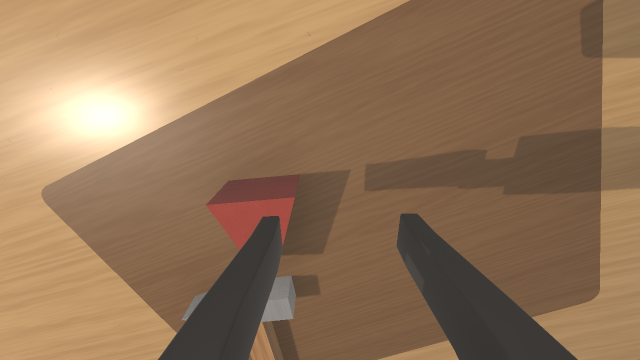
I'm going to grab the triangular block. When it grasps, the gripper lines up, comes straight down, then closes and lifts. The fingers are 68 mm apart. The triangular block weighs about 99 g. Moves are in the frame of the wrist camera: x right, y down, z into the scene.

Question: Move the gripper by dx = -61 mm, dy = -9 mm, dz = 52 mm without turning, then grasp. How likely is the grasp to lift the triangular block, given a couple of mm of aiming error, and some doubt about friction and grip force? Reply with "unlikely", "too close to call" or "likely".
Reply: likely

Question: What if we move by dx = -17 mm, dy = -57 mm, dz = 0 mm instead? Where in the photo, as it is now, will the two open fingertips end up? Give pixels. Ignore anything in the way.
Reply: (252, 135) and (369, 132)

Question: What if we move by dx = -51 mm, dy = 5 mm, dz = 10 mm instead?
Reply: (202, 238) and (311, 236)

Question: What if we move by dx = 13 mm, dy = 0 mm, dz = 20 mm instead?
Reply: (306, 226) and (408, 224)

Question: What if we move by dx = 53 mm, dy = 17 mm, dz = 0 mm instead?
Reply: (372, 262) and (490, 259)

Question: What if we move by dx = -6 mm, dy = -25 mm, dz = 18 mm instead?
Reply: (276, 188) and (380, 186)

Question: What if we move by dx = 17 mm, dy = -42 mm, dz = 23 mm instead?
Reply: (311, 164) and (411, 162)

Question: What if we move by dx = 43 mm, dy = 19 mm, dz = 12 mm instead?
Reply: (351, 260) and (459, 257)

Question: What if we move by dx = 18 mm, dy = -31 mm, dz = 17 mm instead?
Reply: (313, 179) and (418, 177)
